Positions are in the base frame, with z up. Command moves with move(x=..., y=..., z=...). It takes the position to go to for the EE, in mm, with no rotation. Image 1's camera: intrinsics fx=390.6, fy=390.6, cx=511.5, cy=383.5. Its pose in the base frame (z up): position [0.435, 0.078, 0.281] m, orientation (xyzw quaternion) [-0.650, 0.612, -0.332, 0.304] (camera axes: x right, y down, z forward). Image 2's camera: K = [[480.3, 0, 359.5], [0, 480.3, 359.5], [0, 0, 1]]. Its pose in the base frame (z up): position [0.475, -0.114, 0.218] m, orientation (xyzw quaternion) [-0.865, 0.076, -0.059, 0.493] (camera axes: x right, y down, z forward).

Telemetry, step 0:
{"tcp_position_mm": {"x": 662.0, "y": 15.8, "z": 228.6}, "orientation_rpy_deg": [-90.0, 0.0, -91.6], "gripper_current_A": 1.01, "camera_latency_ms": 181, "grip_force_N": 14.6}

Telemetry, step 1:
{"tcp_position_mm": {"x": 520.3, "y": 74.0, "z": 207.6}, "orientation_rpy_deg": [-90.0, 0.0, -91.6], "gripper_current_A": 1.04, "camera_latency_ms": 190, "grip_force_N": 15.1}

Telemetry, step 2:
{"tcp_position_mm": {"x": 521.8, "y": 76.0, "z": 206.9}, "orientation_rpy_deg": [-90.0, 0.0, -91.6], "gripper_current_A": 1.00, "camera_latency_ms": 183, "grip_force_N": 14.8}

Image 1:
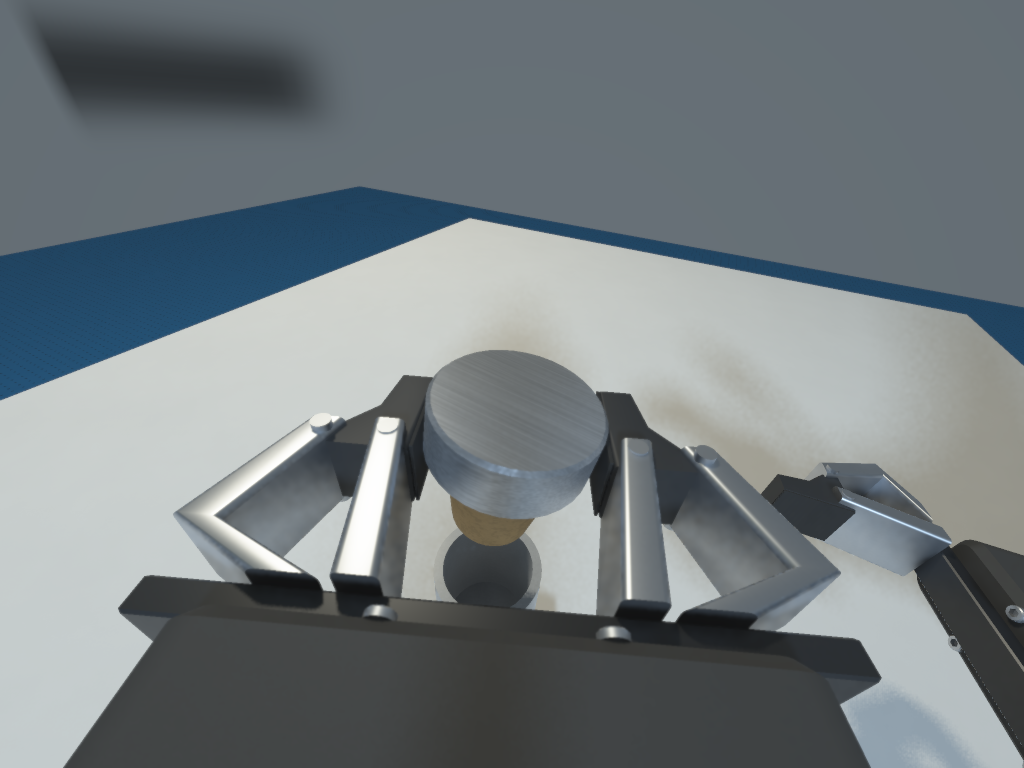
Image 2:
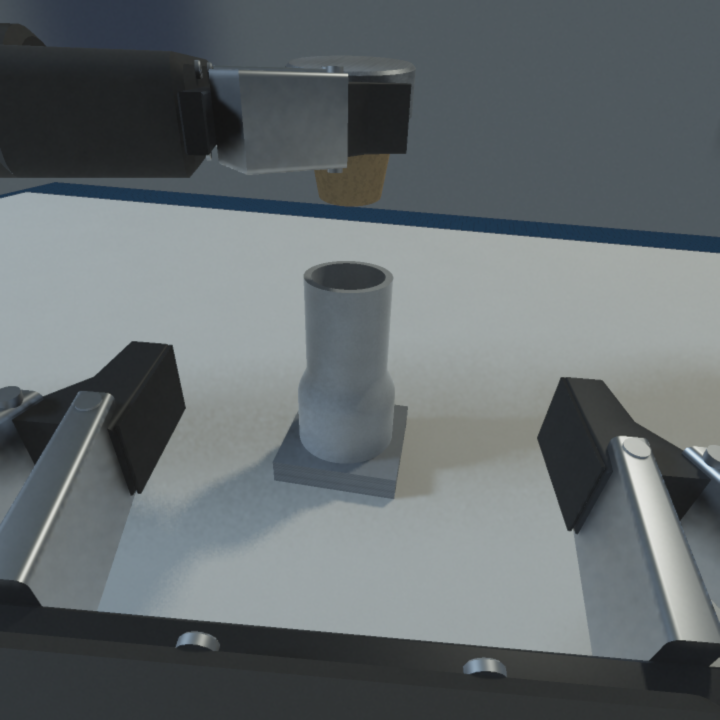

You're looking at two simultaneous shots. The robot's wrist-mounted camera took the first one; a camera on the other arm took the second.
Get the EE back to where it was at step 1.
move(x=520.3, y=74.0, z=207.6)
